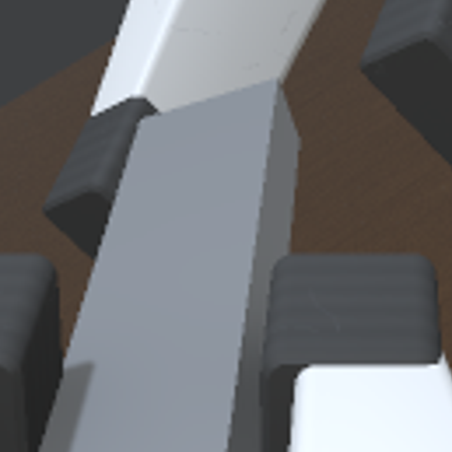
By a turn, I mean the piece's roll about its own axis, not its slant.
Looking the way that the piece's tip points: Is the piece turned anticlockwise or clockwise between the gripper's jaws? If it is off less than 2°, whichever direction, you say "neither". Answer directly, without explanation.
anticlockwise

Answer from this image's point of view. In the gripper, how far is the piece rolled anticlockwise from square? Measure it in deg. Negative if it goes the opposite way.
18

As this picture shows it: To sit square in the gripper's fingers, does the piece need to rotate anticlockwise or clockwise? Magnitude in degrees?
clockwise, 18°

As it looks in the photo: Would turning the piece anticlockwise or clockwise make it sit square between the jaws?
clockwise

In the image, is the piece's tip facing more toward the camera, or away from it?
away
